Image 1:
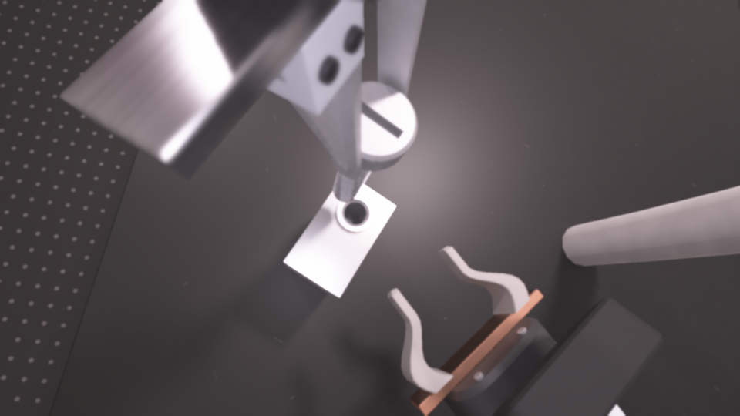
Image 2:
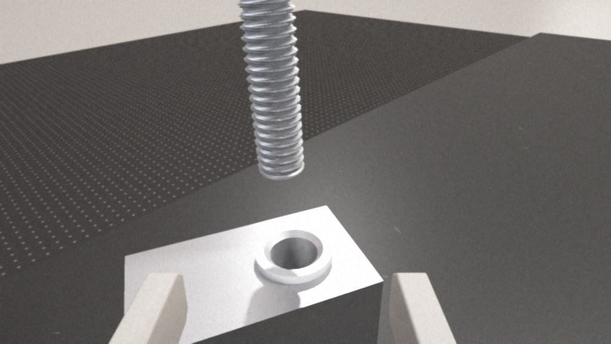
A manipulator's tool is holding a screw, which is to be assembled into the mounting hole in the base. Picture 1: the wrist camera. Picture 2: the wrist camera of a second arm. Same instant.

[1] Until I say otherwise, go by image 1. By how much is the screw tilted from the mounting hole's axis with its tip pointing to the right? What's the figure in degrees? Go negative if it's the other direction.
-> 1
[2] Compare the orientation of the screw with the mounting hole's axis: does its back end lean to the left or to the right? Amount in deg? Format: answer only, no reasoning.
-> Left, 1°
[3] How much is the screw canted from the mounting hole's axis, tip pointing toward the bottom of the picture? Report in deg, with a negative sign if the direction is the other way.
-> -1
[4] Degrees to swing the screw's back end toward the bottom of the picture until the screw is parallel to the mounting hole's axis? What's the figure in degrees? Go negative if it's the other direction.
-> -1
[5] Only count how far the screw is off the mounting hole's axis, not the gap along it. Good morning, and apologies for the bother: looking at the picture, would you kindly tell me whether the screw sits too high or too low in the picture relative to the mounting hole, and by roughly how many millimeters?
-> Too high, by 9 mm
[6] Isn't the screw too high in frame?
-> Yes
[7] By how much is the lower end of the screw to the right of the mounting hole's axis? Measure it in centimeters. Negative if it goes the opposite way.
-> -1.1
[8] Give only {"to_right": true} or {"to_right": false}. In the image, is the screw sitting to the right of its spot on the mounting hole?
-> {"to_right": false}
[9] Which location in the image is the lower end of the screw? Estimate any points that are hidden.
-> (344, 191)
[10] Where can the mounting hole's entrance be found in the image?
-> (355, 212)
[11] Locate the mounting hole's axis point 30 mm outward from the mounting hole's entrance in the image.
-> (363, 203)
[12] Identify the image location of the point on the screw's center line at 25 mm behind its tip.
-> (349, 180)
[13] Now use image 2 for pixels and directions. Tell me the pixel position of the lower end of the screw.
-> (281, 168)
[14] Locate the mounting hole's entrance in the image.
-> (293, 248)
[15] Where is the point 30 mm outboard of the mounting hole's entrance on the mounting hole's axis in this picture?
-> (289, 172)
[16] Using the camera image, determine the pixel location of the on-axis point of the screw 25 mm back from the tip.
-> (275, 98)
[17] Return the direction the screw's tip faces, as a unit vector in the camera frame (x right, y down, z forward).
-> [0.05, 0.86, 0.51]
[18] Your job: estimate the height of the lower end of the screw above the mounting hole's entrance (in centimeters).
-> 2.3 cm
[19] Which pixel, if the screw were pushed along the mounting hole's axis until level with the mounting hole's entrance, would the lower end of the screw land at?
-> (285, 223)
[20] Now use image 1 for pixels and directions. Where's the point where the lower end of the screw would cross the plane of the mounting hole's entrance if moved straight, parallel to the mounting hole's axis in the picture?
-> (340, 199)
